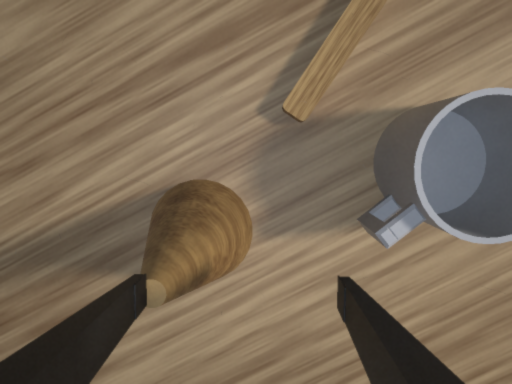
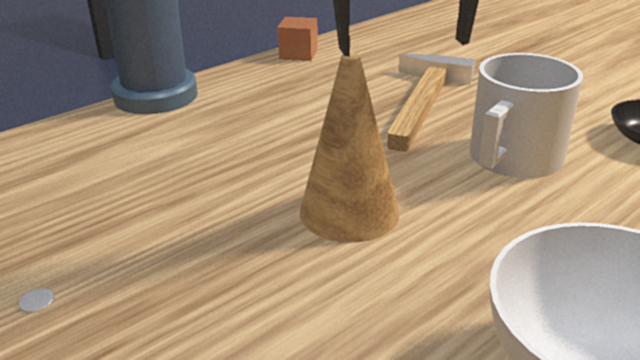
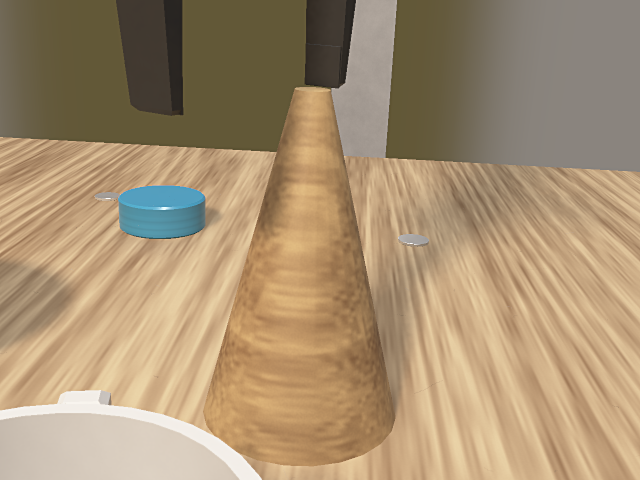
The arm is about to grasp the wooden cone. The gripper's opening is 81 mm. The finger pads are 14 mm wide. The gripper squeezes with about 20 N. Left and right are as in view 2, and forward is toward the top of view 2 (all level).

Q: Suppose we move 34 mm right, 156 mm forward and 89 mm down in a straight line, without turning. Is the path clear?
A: No.
